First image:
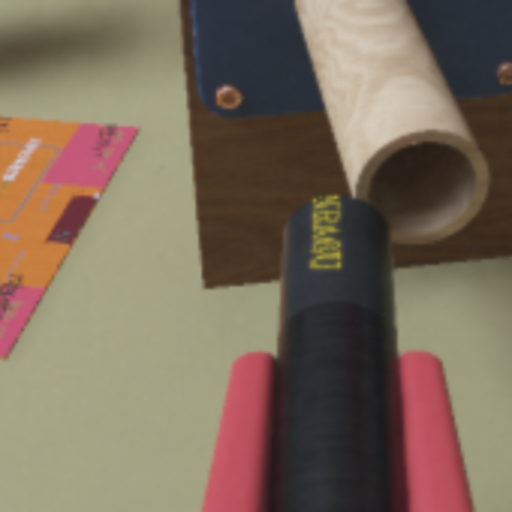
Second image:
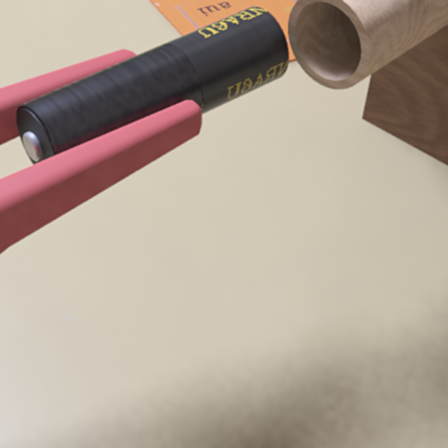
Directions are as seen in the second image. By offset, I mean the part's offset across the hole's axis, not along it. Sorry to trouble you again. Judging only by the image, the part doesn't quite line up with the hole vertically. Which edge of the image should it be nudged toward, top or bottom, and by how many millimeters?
Bottom, 5.6 mm
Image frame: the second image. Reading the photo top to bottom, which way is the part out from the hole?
Toward the top
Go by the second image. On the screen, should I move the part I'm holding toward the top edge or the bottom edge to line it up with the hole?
bottom
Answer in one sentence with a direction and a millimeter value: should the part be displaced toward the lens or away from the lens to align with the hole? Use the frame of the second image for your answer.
It should be displaced 11.6 mm toward the lens.
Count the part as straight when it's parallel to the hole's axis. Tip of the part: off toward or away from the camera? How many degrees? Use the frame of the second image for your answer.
Toward, 8°
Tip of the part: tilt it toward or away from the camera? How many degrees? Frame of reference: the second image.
Away, 8°
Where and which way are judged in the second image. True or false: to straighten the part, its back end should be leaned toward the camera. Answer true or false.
true
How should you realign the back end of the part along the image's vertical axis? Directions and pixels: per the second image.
Tilt it down
